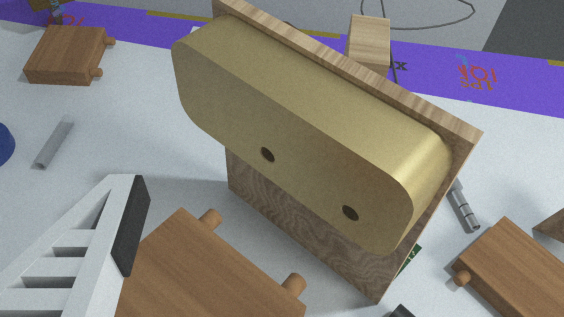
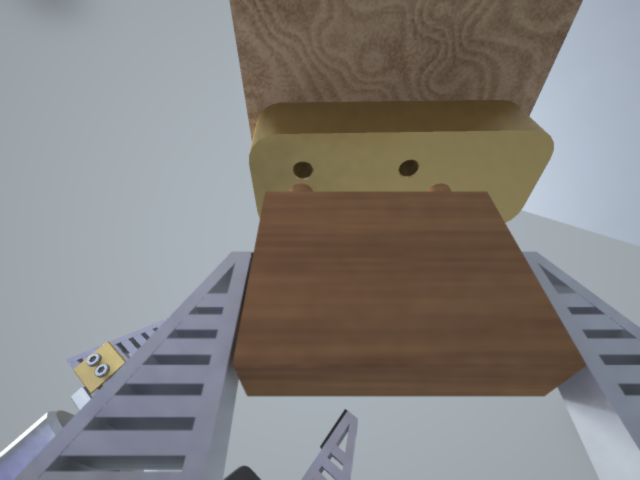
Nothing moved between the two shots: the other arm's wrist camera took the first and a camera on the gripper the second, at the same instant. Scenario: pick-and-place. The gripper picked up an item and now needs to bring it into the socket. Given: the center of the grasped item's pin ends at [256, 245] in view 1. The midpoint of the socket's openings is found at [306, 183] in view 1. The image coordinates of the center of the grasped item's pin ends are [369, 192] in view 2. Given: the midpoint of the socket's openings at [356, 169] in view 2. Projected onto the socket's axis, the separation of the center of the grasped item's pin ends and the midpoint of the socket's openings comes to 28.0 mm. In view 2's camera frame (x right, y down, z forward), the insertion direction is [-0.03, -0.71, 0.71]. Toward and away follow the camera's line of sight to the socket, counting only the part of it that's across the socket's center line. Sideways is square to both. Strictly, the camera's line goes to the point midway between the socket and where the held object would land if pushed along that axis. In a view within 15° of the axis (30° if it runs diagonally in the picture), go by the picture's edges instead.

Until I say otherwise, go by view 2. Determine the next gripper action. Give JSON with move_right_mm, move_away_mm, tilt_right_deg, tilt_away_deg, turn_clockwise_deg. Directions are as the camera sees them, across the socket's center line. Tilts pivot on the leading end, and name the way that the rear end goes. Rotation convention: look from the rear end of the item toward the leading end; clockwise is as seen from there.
{"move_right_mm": -2.8, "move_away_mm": 10.2, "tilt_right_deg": 2, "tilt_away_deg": 0, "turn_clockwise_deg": 0}

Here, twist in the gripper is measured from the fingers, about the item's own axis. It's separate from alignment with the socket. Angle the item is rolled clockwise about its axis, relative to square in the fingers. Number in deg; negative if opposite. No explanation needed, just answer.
0
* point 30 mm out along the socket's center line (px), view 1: [252, 235]
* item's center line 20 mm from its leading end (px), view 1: [218, 285]
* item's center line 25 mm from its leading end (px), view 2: [380, 255]
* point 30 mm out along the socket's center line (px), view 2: [366, 222]
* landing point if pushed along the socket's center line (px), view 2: [358, 144]
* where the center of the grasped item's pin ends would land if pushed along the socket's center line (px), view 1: [303, 198]

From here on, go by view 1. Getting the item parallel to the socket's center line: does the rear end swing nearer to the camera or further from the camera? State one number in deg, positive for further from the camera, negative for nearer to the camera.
1
